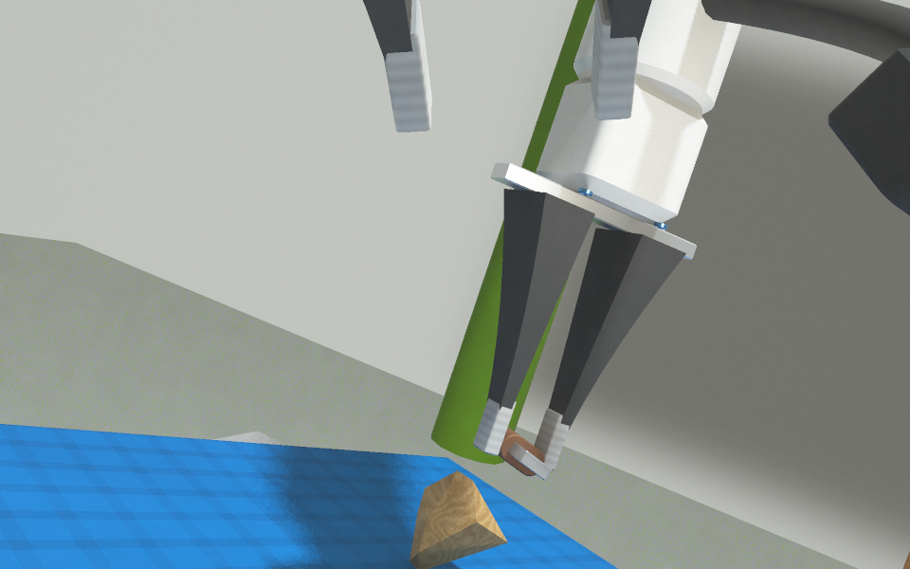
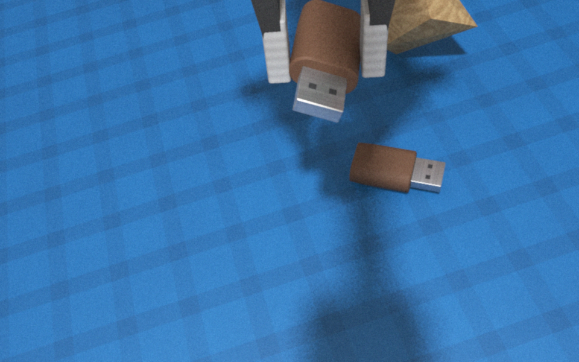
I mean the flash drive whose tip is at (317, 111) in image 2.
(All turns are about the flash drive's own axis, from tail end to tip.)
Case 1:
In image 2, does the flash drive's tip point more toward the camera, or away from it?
Toward
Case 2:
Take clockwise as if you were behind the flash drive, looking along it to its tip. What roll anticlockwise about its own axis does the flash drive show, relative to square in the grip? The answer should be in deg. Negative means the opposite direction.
18
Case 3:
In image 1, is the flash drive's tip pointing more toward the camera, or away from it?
Toward
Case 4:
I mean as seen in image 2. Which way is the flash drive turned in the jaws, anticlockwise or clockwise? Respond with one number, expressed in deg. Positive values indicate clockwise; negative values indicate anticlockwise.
18
